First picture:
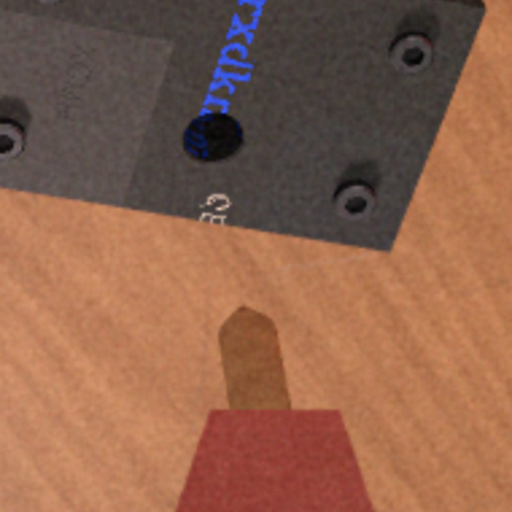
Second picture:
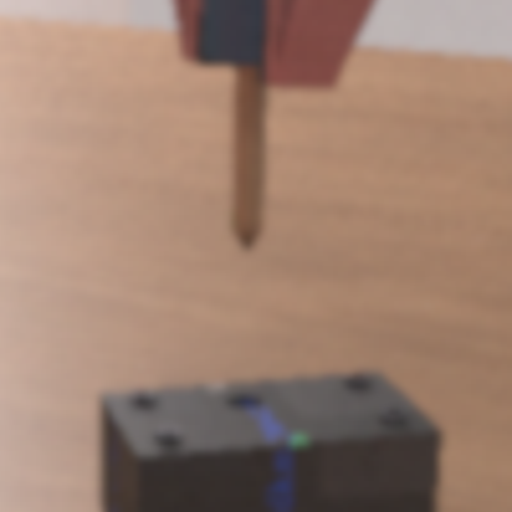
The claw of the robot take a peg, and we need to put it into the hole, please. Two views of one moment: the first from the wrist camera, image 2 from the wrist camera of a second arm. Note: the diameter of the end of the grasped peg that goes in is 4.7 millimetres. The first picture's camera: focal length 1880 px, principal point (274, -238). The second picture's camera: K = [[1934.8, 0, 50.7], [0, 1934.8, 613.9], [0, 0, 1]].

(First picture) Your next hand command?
It's lined up and straight, so push it straight in.
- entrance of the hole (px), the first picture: (213, 138)
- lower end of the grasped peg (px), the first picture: (243, 311)
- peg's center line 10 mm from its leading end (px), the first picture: (258, 401)
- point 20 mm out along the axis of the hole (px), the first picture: (238, 284)
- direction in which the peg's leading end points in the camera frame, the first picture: [-0.13, -0.41, 0.90]
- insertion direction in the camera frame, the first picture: [-0.13, -0.41, 0.90]
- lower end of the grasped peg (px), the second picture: (247, 249)
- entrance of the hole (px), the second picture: (244, 401)
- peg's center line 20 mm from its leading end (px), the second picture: (250, 108)
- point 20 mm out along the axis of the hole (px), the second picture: (247, 270)
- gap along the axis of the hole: 23.1 mm
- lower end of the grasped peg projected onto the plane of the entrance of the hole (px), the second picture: (244, 401)
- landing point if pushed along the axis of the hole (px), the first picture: (214, 139)

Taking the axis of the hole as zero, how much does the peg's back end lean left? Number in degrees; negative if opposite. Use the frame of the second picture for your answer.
0
